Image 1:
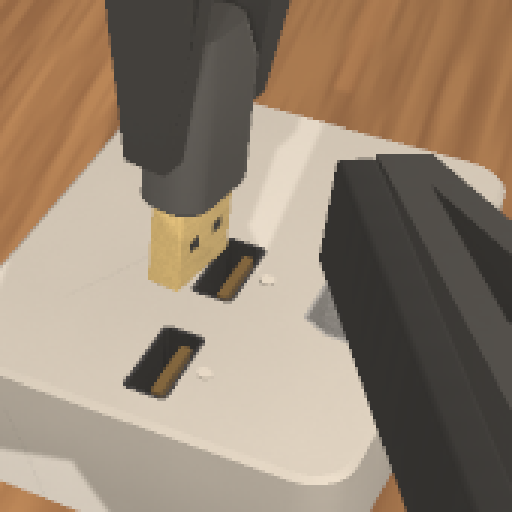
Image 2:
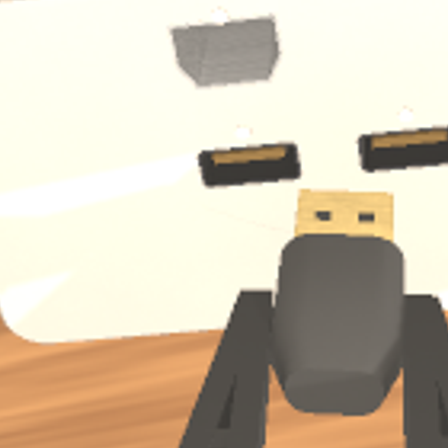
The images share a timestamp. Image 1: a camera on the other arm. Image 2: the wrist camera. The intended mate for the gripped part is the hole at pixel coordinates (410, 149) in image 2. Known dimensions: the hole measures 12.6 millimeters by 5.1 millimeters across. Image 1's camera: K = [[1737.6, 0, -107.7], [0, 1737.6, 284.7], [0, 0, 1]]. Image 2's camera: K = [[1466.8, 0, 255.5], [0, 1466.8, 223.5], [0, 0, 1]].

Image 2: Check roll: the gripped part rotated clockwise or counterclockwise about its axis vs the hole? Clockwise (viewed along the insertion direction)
clockwise
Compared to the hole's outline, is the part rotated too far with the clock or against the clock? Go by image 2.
with
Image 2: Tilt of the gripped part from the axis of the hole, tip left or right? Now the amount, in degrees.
1° right
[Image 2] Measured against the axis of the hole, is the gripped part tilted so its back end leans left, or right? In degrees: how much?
1° left
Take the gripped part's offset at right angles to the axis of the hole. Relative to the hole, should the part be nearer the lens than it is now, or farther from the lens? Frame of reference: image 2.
Nearer
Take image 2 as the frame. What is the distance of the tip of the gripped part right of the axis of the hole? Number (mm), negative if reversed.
-8.3
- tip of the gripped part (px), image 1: [187, 264]
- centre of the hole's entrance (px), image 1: [164, 361]
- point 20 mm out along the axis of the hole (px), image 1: [175, 236]
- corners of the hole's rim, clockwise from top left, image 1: [166, 327], [203, 339], [162, 397], [125, 384]
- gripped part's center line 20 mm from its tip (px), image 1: [197, 130]
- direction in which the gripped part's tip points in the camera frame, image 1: [0.04, 0.80, 0.60]
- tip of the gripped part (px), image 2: [345, 204]
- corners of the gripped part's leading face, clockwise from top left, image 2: [299, 187], [394, 191], [392, 220], [298, 216]
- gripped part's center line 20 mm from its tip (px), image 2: [339, 305]
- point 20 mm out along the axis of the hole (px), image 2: [413, 238]
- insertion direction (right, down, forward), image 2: [0.06, -0.58, 0.81]
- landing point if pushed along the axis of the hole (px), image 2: [347, 163]
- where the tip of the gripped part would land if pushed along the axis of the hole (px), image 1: [182, 321]
